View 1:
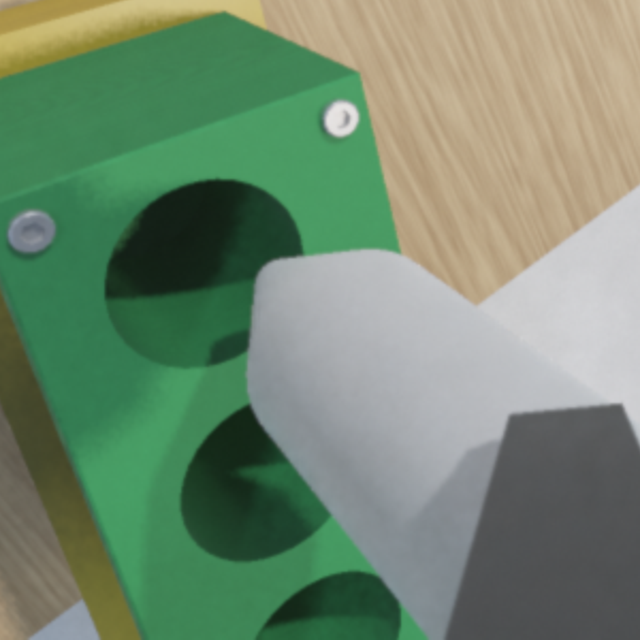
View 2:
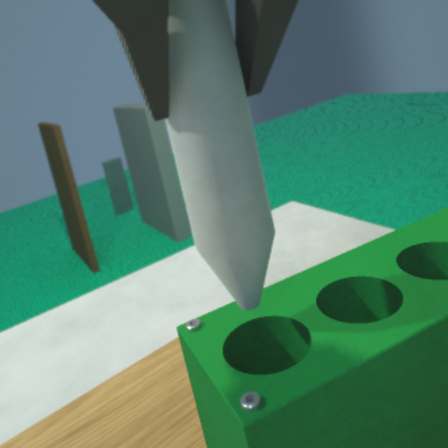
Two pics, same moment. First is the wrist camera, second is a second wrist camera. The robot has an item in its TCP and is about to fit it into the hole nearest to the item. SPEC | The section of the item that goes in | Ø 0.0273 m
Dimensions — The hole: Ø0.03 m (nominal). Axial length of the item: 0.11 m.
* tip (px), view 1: (278, 282)
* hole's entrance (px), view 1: (209, 274)
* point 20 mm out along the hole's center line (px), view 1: (256, 327)
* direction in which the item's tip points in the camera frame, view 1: [-0.55, -0.24, 0.80]
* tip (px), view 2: (250, 304)
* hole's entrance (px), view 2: (266, 342)
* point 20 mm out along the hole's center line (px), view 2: (253, 287)
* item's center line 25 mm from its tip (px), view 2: (234, 236)
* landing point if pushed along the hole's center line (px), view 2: (256, 332)
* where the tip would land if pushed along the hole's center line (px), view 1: (252, 256)
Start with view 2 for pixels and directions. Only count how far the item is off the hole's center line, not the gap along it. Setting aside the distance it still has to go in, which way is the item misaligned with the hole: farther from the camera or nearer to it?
Farther
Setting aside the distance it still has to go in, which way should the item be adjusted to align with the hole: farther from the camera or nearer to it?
Nearer
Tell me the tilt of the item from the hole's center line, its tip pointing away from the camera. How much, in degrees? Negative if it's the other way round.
-1
